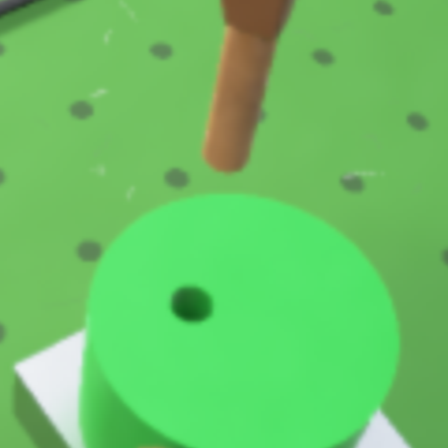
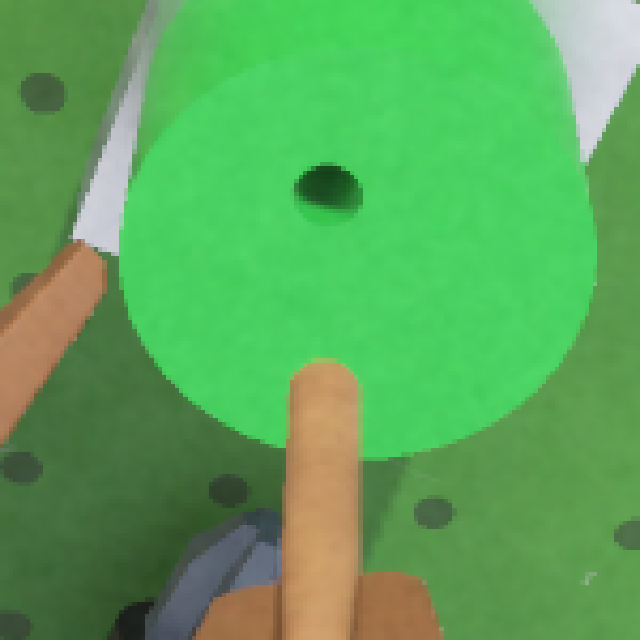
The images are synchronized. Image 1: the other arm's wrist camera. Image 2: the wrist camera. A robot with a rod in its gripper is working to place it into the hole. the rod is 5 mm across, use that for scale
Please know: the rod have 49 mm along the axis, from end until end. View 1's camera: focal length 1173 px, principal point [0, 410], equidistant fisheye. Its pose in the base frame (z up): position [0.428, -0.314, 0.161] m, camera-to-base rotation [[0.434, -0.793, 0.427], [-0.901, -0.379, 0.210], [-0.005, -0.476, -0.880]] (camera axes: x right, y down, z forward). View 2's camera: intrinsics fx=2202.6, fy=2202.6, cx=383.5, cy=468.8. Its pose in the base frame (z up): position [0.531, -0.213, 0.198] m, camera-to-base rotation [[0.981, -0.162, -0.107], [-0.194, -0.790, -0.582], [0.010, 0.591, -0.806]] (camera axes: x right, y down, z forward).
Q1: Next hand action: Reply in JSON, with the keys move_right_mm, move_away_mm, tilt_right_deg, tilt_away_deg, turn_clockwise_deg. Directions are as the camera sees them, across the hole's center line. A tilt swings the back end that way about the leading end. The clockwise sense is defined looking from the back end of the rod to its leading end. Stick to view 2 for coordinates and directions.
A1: {"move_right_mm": -0.1, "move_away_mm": 0.2, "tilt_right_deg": 0, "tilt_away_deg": 0, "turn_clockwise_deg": 0}
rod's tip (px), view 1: [225, 154]
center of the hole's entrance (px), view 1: [191, 304]
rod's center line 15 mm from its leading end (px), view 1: [247, 54]
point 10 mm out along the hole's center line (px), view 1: [202, 257]
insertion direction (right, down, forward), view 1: [0.00, 0.48, 0.88]
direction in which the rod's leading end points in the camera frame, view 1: [0.01, 0.47, 0.88]
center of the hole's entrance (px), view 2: [327, 195]
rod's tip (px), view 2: [324, 389]
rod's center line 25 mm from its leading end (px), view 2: [319, 615]
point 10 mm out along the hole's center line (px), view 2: [326, 258]
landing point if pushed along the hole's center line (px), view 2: [328, 194]
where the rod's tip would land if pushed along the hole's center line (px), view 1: [191, 303]
